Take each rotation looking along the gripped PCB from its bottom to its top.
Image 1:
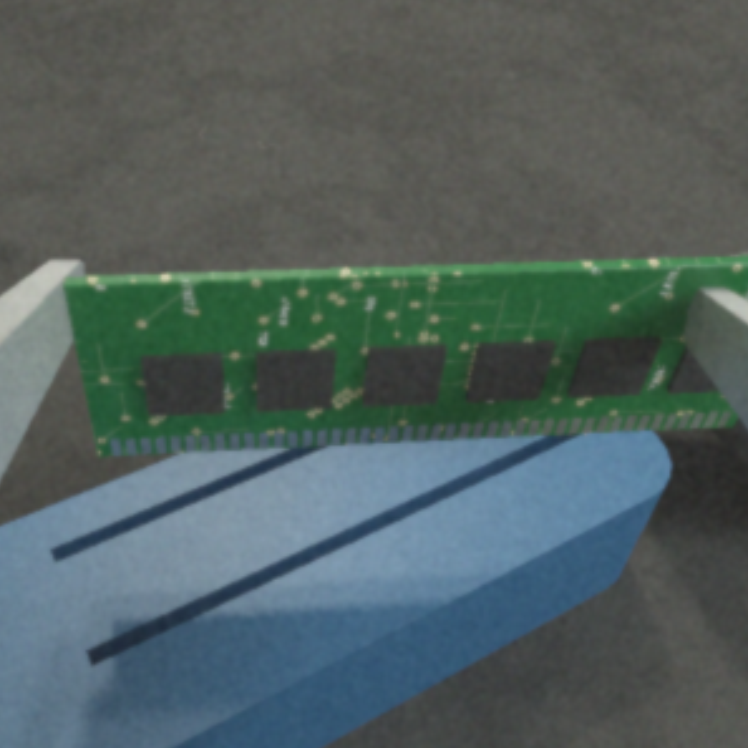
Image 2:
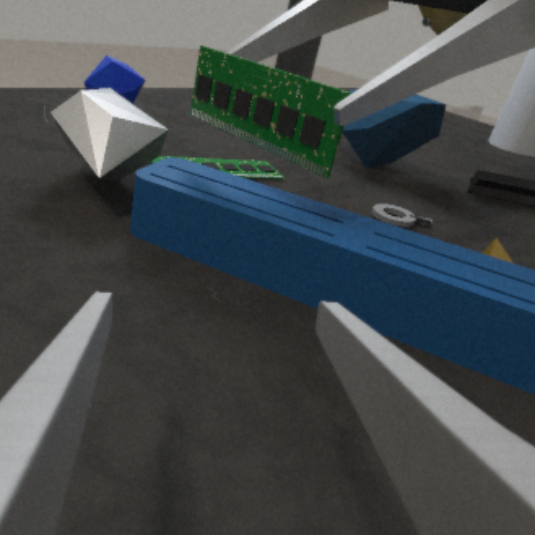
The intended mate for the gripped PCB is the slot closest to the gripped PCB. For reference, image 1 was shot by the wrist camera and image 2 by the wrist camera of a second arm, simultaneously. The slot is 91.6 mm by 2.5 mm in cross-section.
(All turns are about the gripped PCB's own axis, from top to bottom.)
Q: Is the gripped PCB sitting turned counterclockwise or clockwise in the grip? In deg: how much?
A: 6° clockwise
